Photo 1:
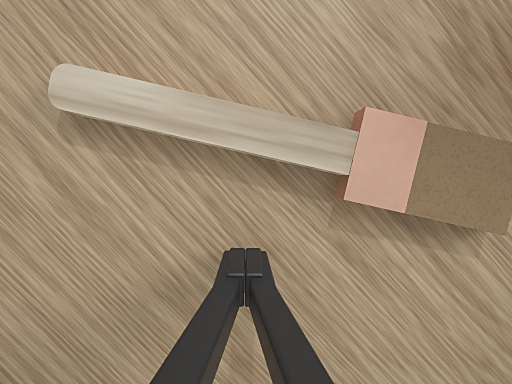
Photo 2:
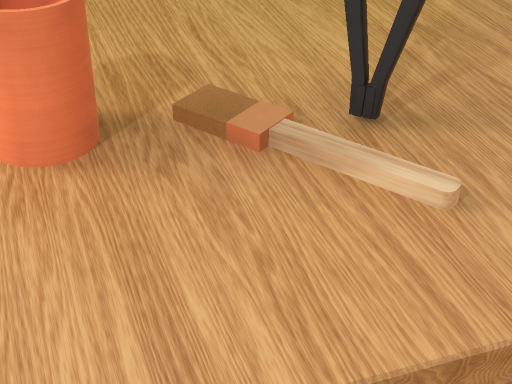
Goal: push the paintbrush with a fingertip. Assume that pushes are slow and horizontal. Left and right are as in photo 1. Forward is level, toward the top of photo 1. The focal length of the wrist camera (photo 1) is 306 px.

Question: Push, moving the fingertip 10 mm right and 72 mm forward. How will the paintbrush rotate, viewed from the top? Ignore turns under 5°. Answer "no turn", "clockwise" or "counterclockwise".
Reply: clockwise
